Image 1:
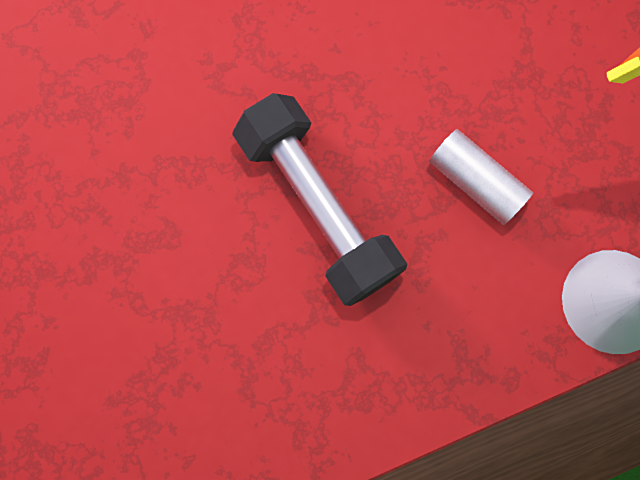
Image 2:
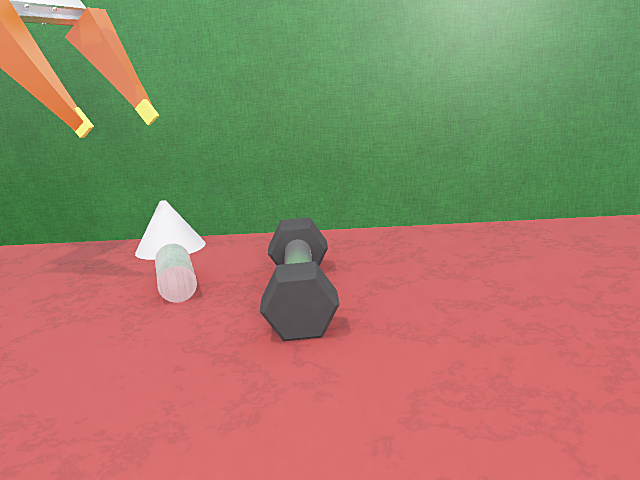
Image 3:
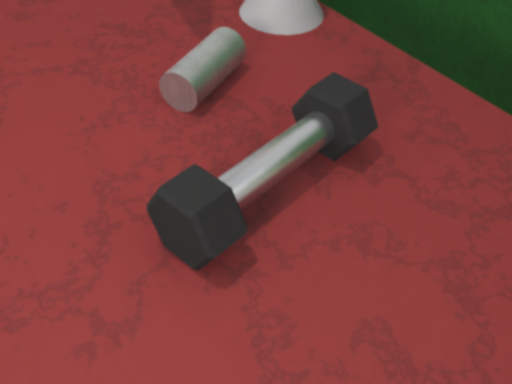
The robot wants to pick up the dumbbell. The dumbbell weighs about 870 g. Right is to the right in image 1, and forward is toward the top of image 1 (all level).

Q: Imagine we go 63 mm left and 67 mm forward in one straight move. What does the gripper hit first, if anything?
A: Nothing
